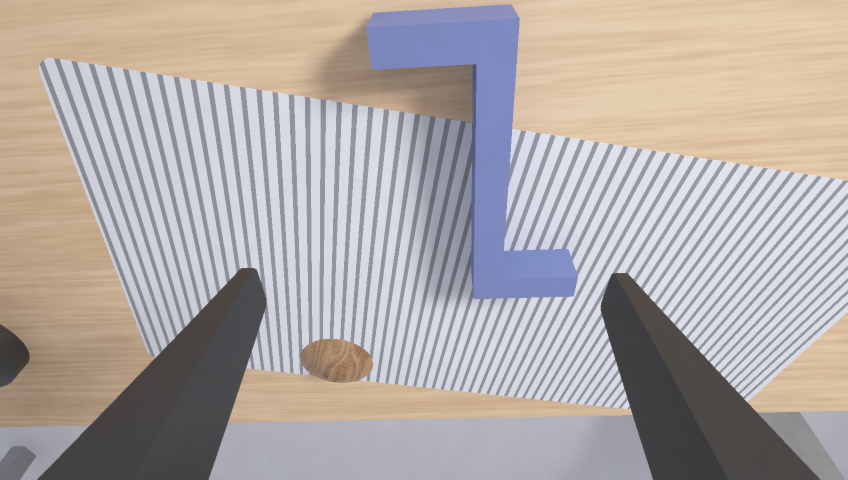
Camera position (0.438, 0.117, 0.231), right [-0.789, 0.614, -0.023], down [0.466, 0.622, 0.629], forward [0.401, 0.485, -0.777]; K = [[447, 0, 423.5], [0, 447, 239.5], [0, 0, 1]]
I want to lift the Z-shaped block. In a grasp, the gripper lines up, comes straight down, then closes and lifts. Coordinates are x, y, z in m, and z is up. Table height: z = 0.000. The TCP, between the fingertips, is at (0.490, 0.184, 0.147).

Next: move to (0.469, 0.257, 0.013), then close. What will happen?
It's held firmly, and lifts cleanly.

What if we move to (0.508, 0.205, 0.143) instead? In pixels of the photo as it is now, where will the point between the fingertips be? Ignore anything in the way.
(428, 339)

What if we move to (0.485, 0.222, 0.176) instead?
(538, 447)

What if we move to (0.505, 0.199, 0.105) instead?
(424, 247)

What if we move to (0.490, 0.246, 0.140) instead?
(542, 375)

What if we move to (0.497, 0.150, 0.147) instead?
(320, 217)

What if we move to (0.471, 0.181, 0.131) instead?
(482, 208)

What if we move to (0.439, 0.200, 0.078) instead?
(575, 115)
